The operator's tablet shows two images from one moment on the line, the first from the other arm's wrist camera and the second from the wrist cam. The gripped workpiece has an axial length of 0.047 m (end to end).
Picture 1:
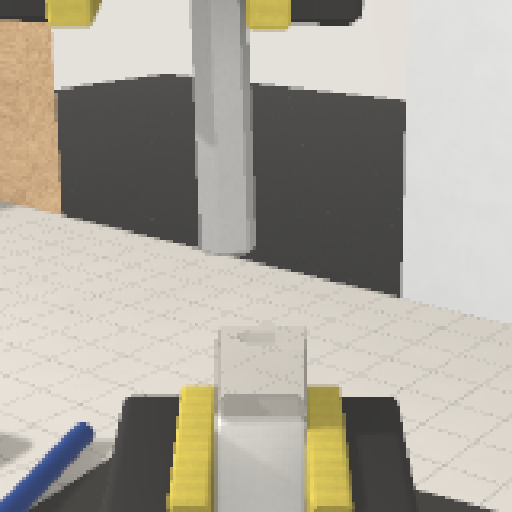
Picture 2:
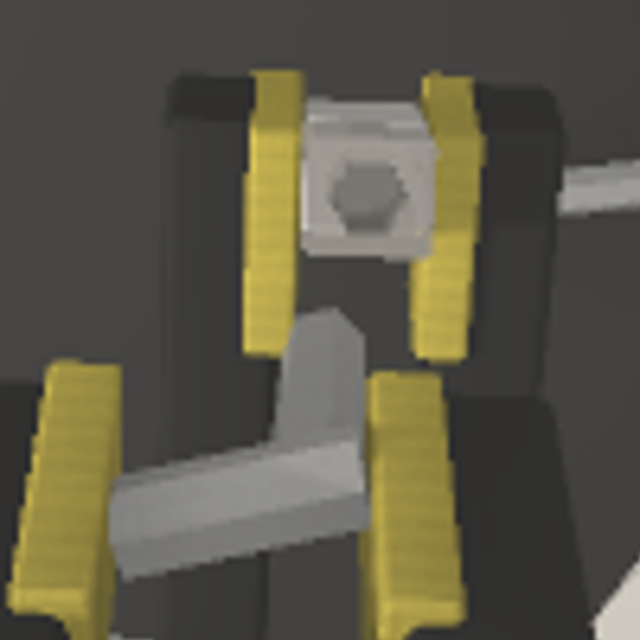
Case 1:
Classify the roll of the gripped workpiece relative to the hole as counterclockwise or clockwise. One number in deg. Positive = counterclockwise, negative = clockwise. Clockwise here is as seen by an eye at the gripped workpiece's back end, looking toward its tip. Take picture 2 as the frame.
+15
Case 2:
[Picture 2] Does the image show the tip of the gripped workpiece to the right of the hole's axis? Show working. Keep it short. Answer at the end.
Tip at [323, 345], hole at [369, 198]
Gap along the axis ≈ 15.1 mm
Pushed straight in, it lands at [319, 306]
Its miss has a component of 49.5 px left
Scale that way ≈ 10.04 px/mm
Offset = 49.5 / 10.04 = 4.9 mm
=> No
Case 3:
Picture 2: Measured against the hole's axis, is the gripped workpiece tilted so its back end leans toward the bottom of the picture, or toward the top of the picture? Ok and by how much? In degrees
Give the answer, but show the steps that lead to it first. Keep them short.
Tip at [323, 345]
30 mm back along its center line: [317, 436]
If it were straight, that would be at [333, 443]
The difference has a component of 7.1 px toward the top of the picture
At about 12.21 px/mm, that's 7.1 / 12.21 = 0.6 mm
Its back end leans asin(0.6 / 30) = 1° that way, so its tip points toward the bottom of the picture
=> 1° up
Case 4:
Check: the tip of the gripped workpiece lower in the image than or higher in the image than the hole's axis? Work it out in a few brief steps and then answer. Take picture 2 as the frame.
Tip at [323, 345], hole at [369, 198]
Gap along the axis ≈ 15.1 mm
Pushed straight in, it lands at [319, 306]
Its miss has a component of 107.9 px toward the bottom of the picture
Scale that way ≈ 9.84 px/mm
Offset = 107.9 / 9.84 = 11.0 mm
=> Lower
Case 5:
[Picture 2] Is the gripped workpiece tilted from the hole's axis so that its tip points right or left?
Right
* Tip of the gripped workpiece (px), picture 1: [228, 251]
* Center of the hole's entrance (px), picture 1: [261, 337]
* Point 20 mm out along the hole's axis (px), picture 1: [262, 202]
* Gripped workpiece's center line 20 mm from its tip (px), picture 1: [222, 102]
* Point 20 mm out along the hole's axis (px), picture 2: [379, 240]
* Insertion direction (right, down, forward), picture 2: [-0.02, -0.13, 0.99]
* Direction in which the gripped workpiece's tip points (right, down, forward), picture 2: [0.02, -0.11, 0.99]
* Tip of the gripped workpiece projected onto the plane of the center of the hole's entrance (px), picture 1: [228, 359]
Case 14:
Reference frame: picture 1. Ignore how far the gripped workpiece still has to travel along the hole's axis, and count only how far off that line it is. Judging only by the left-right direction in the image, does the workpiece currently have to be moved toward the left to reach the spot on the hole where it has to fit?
No
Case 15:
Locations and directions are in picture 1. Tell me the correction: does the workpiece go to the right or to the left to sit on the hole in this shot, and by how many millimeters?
To the right, 4.7 millimeters
